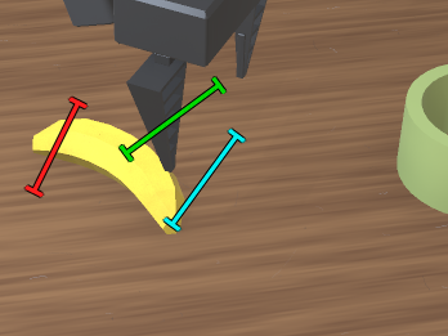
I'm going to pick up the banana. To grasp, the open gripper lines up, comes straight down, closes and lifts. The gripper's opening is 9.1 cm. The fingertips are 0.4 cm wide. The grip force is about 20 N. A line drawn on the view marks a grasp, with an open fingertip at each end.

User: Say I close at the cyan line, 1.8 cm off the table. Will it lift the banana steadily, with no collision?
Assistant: No.
